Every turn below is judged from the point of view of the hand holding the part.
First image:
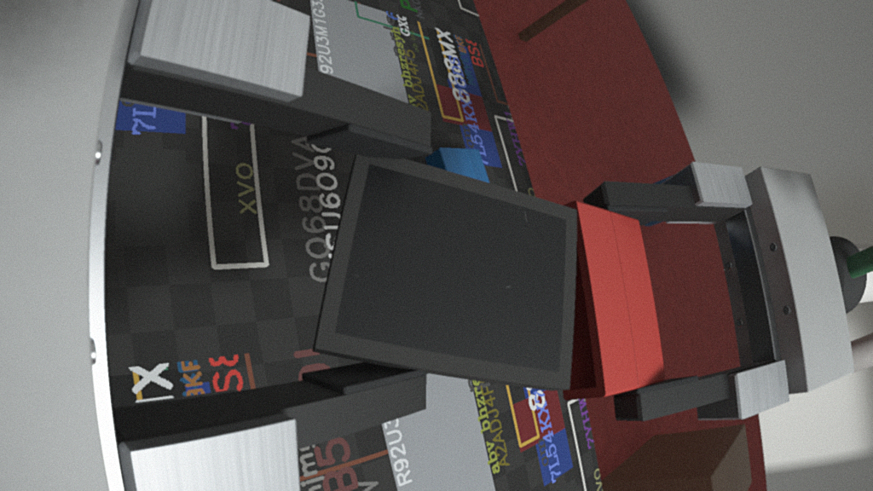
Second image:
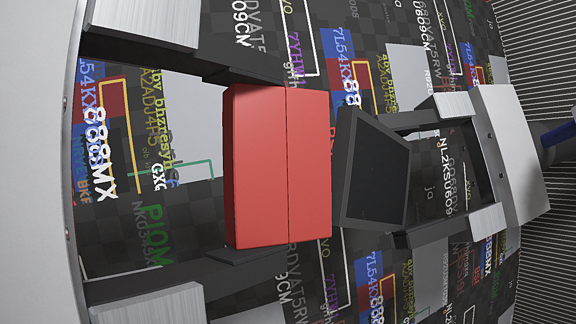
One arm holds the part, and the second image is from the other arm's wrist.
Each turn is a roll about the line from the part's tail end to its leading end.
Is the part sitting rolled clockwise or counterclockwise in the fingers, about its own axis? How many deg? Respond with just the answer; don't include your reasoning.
Counterclockwise, 17 degrees
